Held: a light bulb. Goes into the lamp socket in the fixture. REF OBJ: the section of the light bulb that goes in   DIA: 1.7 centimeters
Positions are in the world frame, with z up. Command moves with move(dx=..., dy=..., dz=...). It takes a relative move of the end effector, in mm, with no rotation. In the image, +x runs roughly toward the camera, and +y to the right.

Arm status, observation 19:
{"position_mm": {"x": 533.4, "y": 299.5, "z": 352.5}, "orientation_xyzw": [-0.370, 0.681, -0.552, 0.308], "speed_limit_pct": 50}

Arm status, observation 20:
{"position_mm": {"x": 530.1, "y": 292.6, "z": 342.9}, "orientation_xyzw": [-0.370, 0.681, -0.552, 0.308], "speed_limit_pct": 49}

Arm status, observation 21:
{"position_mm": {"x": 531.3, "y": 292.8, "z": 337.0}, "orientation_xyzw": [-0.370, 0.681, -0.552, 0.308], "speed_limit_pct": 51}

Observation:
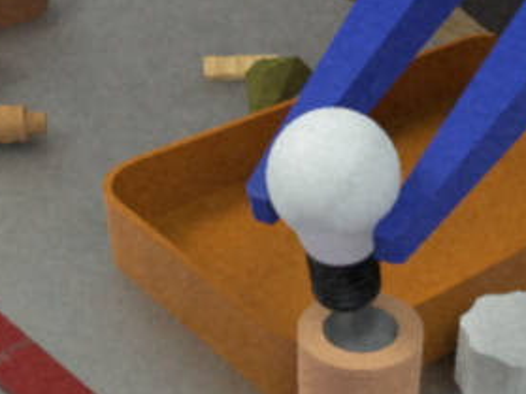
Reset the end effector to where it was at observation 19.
move(dx=2.1, dy=6.7, dz=15.5)

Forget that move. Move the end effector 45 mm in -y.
move(dx=0.0, dy=-45.0, dz=0.0)

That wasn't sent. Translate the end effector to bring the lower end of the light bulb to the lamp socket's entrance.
move(dx=6.2, dy=2.9, dz=-7.4)
